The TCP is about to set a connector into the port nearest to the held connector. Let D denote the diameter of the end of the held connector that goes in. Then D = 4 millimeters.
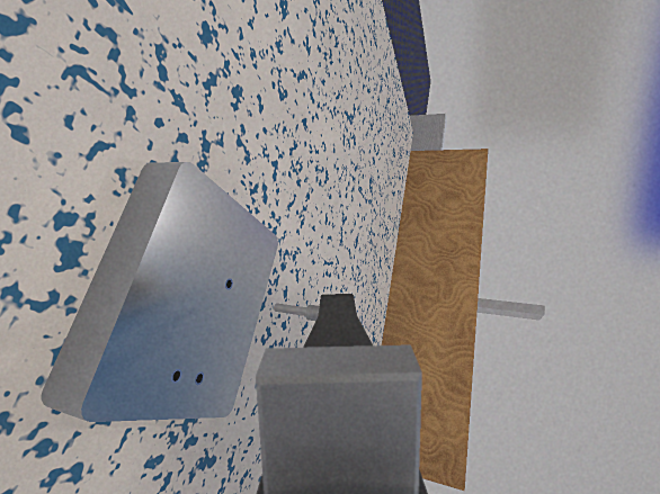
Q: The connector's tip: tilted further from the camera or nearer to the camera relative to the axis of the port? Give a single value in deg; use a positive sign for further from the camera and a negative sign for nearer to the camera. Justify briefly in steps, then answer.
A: If it were straight, the connector would be seen about 60° from end-on
It's seen about 60° from end-on
Its rear end leans 60 - 60 = 0°
So: 0
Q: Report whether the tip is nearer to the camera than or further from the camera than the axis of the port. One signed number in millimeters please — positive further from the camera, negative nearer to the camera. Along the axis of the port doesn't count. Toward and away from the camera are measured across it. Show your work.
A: Tip at (275, 307), port at (229, 284)
Gap along the axis ≈ 30.1 mm
Pushed straight in, it lands at (224, 299)
Its miss has a component of 1.7 px nearer to the camera
Scale that way ≈ 1.23 px/mm
Offset = 1.7 / 1.23 = 1.4 mm
So: -1.4
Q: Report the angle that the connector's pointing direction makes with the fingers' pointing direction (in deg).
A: 67°
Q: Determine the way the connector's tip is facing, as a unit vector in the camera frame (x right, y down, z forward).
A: [-0.93, -0.06, 0.37]
